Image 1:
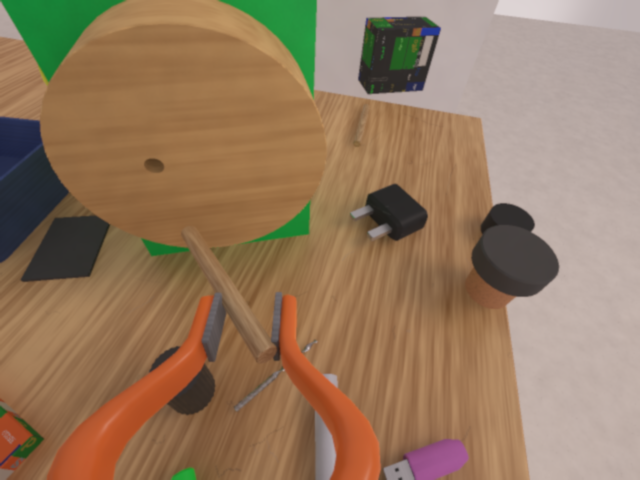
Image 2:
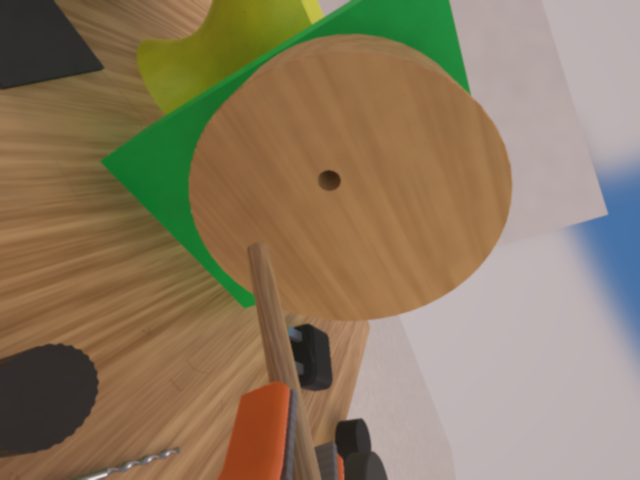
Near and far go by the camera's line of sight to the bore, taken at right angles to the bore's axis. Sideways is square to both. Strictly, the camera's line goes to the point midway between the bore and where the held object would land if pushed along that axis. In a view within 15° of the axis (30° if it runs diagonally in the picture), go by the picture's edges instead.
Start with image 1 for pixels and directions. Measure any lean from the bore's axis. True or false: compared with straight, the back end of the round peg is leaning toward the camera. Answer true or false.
true
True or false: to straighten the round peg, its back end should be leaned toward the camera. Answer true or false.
false
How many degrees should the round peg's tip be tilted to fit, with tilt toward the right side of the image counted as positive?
18°
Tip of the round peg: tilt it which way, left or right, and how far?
18° to the right
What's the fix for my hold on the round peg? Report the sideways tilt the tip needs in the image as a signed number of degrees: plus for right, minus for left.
18°
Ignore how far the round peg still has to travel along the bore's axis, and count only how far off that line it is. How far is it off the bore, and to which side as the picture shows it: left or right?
16.6 mm to the right
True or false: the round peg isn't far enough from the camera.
False
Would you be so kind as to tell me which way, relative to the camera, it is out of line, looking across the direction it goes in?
Away from the camera
